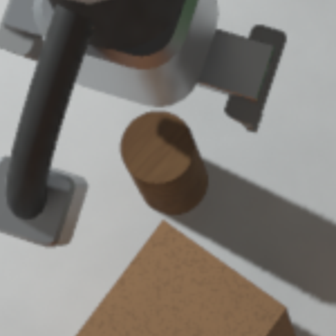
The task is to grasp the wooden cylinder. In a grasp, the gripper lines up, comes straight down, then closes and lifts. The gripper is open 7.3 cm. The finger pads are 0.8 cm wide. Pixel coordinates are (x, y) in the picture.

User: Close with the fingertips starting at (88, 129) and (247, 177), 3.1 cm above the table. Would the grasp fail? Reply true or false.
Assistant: false
